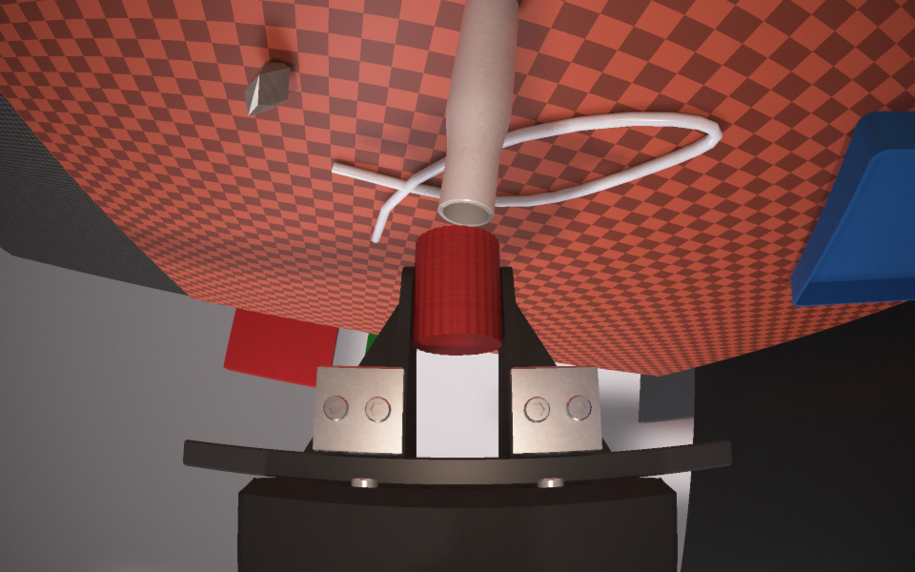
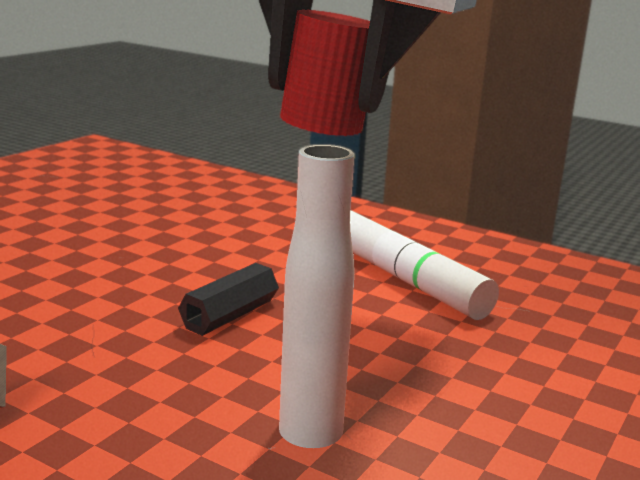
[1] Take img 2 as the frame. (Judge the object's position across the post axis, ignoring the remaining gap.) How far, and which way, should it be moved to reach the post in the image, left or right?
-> 2 mm right
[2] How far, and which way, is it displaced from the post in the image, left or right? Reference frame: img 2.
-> 2 mm left
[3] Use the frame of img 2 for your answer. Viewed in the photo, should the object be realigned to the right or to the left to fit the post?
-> Right
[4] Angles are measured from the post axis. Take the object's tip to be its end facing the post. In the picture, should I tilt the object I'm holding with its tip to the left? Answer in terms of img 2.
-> No
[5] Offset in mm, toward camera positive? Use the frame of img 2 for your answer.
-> 1 mm
